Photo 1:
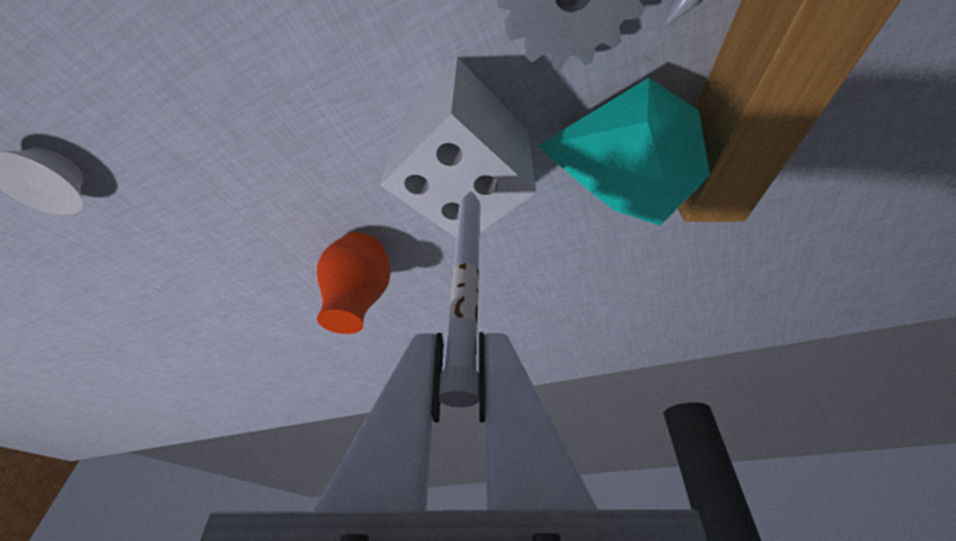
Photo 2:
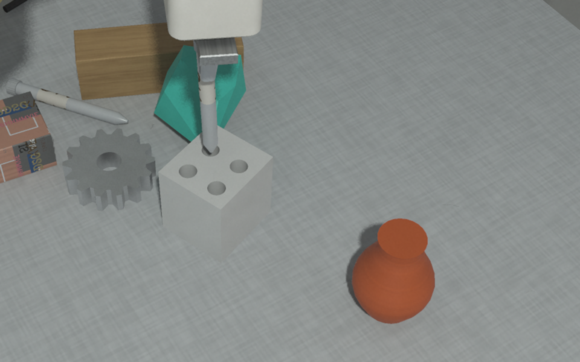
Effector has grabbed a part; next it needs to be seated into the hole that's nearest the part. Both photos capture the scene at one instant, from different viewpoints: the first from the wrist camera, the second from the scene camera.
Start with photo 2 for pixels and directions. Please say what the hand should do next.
Shift the part 6.2 mm farther from the camera. Then push it straight in.
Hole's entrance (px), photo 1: [485, 185]
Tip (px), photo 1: [470, 193]
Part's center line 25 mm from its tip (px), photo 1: [468, 234]
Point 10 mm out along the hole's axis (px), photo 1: [485, 200]
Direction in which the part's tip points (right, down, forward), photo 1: [0.02, -0.74, 0.67]
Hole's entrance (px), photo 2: [210, 150]
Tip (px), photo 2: [211, 151]
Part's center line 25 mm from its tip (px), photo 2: [209, 121]
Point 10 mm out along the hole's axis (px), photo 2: [210, 138]
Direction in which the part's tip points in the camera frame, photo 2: [-0.02, 0.63, 0.77]
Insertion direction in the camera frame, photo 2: [-0.05, 0.65, 0.76]
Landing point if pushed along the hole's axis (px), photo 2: [211, 157]
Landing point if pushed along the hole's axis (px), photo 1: [471, 184]
